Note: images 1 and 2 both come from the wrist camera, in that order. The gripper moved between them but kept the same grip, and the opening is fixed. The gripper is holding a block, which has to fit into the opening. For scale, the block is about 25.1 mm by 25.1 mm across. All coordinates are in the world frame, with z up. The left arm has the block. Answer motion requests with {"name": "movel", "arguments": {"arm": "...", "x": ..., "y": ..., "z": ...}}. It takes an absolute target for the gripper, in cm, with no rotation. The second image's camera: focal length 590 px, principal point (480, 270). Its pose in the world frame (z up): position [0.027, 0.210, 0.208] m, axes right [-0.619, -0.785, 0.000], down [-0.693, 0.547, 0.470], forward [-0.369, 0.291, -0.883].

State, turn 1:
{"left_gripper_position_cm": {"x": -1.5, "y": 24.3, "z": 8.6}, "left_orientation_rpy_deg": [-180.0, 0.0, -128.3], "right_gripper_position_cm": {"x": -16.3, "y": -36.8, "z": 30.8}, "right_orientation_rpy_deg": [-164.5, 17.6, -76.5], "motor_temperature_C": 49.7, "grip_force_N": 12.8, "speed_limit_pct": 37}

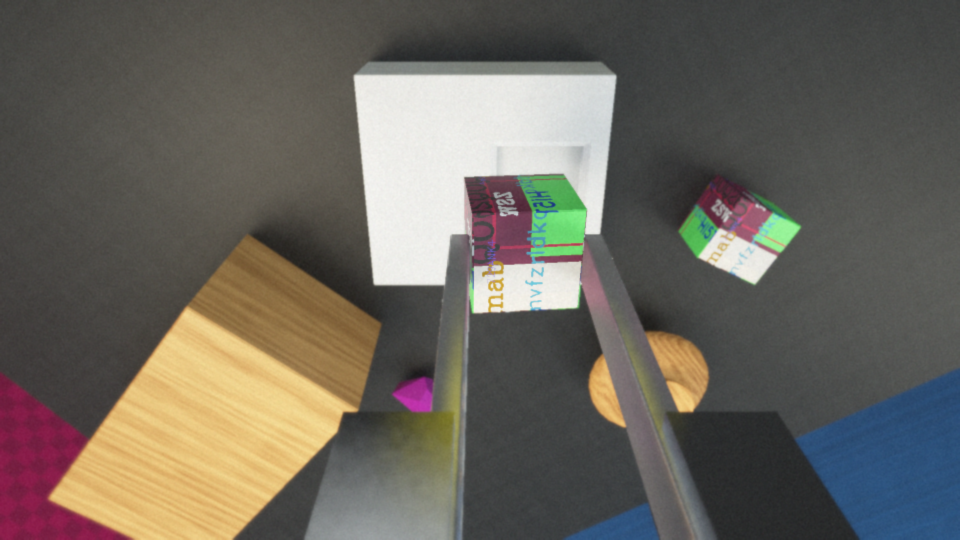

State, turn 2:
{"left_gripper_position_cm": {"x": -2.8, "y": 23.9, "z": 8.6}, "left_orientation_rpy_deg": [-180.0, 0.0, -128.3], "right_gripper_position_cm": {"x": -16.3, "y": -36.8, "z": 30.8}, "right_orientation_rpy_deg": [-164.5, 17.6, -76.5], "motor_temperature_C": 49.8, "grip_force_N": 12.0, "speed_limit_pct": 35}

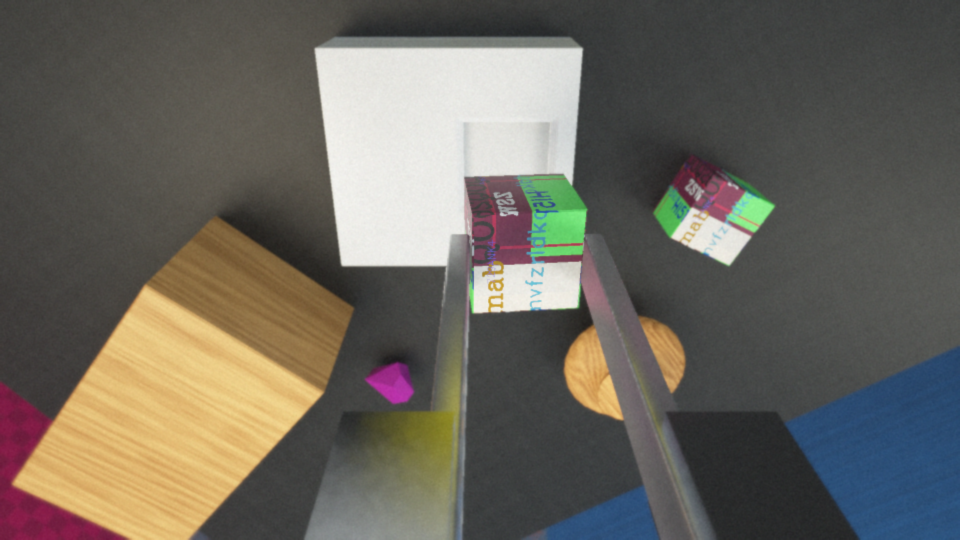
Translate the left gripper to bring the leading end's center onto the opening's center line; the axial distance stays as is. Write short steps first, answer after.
Now at {"x": -2.8, "y": 23.9, "z": 8.6}
Move by {"x": 0.1, "y": -0.1, "z": 0.0}
x: -2.8 + 0.1 = -2.7
y: 23.9 - 0.1 = 23.8
z: 8.6 + 0.0 = 8.6
So: {"name": "movel", "arguments": {"arm": "left", "x": -2.7, "y": 23.8, "z": 8.6}}
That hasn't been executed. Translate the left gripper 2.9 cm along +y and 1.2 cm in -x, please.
{"name": "movel", "arguments": {"arm": "left", "x": -4.0, "y": 26.8, "z": 8.6}}
